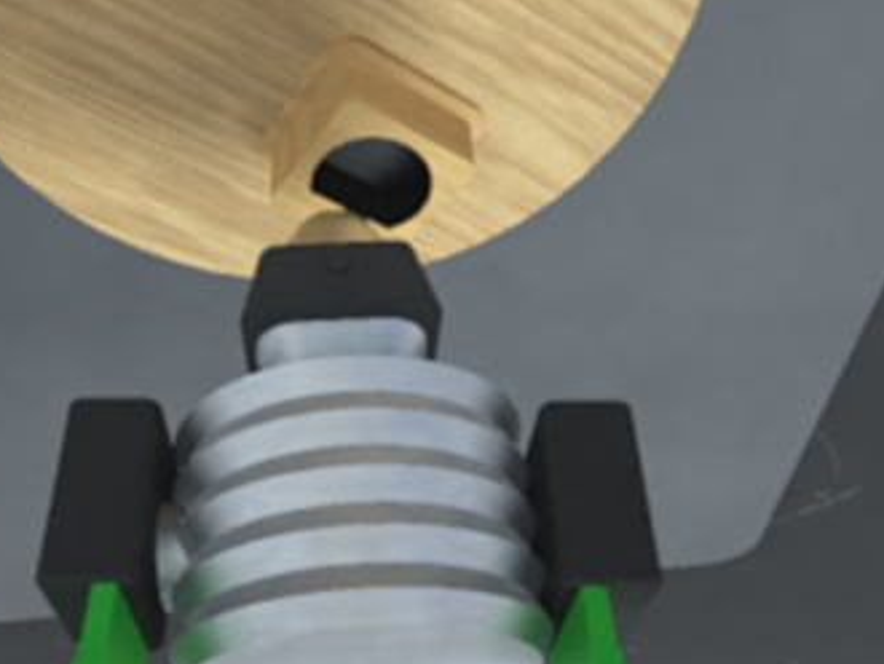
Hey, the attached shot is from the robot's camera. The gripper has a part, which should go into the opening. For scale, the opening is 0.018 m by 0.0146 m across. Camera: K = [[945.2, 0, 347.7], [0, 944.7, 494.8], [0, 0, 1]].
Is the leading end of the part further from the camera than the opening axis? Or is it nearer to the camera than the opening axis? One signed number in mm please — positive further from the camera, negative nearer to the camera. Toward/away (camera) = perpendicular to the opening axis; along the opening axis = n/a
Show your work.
Leading end at (333, 236), opening at (371, 187)
Gap along the axis ≈ 13.2 mm
Pushed straight in, it lands at (332, 168)
Its miss has a component of 20.3 px nearer to the camera
Scale that way ≈ 5.41 px/mm
Offset = 20.3 / 5.41 = 3.8 mm
Final answer: -3.8

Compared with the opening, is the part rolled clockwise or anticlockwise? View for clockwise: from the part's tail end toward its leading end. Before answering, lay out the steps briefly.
Across its leading end, its midline runs from (295, 238) to (371, 234)
Matched to the opening, that would run from (301, 223) to (364, 248)
So it's rolled about 33° anticlockwise
Final answer: anticlockwise

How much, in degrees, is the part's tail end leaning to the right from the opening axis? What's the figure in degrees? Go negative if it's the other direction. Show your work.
Leading end at (333, 236)
50 mm back along its center line: (357, 581)
If it were straight, that would be at (338, 571)
The difference has a component of 18.6 px to the right
At about 8.95 px/mm, that's 18.6 / 8.95 = 2.1 mm
Its tail end leans asin(2.1 / 50) = 2° that way, so its leading end points to the left
Final answer: 2

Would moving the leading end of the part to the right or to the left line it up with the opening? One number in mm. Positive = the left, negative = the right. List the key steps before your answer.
Leading end at (333, 236), opening at (371, 187)
Gap along the axis ≈ 13.2 mm
Pushed straight in, it lands at (332, 168)
Its miss has a component of 38.1 px to the left
Scale that way ≈ 6.92 px/mm
Offset = 38.1 / 6.92 = 5.5 mm
Final answer: -5.5

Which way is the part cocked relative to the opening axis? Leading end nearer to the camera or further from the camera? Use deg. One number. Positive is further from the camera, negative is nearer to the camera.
-4

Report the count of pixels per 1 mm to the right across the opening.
6.8

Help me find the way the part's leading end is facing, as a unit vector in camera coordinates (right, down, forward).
[-0.06, -0.90, 0.43]

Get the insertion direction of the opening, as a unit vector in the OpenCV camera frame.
[-0.02, -0.87, 0.49]

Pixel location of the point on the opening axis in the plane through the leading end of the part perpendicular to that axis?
(374, 254)
